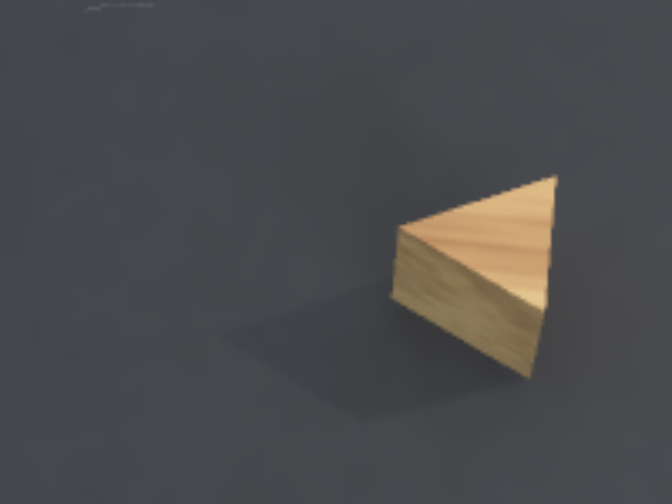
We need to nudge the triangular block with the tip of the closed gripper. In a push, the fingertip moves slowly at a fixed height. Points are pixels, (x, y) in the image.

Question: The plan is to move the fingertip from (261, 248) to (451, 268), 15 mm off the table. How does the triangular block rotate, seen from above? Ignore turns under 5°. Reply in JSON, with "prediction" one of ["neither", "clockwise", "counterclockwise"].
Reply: {"prediction": "neither"}
